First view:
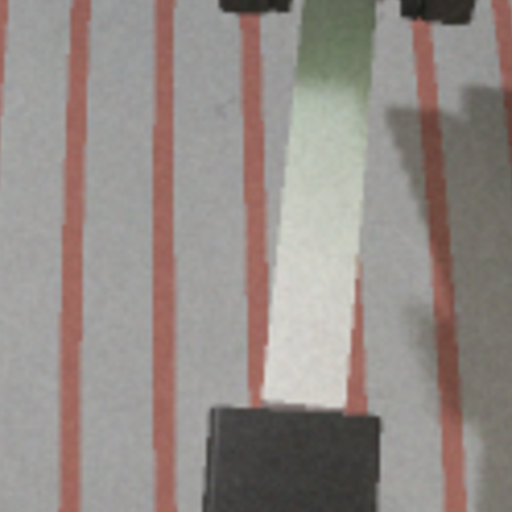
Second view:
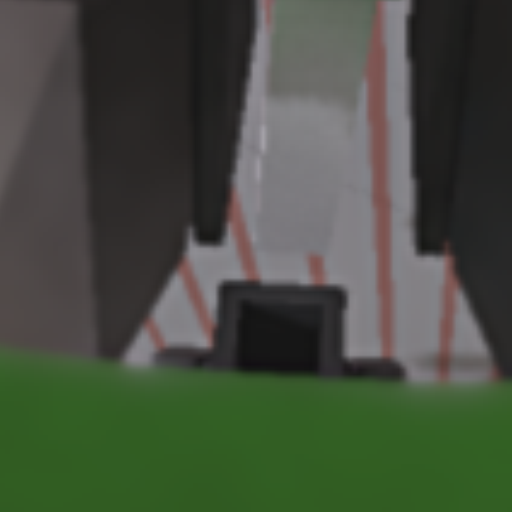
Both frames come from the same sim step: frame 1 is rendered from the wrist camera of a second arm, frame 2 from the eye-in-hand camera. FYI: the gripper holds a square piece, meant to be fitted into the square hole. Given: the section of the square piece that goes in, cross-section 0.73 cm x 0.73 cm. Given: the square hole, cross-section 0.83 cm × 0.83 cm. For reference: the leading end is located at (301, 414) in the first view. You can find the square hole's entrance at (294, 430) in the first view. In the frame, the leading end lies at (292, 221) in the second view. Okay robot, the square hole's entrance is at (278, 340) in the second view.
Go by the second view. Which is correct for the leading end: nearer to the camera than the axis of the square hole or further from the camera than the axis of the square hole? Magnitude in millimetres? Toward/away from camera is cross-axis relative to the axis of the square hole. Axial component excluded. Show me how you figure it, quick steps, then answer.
The second view: leading end at (292, 221), square hole at (278, 340)
The first view: leading end at (301, 414), square hole at (294, 430)
Let g be the gap along the axis, d the offset away from the second view's camera, and s the offset to the right in the second view
s ≈ 1.0 mm
In the second view it looks 12.2 mm out along the axis: 0.35 g + 0.94 d - 0.01 s = 12.2
In the first view it looks 1.5 mm out along the axis: 0.97 g - 0.23 d - 0.01 s = 1.5
Solving: g = 4.3 mm, d = 11.4 mm
Answer: further, 11.4 mm
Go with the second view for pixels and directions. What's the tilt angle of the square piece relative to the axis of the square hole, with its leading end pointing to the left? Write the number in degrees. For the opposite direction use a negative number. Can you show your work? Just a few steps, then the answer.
Leading end at (292, 221)
30 mm back along its center line: (312, 68)
If it were straight, that would be at (297, 62)
The difference has a component of 15.1 px to the right
At about 12.37 px/mm, that's 15.1 / 12.37 = 1.2 mm
Its tail end leans asin(1.2 / 30) = 2° that way, so its leading end points to the left
Answer: 2
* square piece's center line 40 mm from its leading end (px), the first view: (336, 29)
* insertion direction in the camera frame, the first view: [-0.07, 0.98, -0.21]
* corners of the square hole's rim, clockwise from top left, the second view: (239, 299), (323, 305), (319, 380), (232, 375)
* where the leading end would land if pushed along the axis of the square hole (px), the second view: (291, 238)
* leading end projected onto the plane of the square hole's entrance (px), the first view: (298, 460)
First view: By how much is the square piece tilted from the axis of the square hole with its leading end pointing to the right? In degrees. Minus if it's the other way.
-2
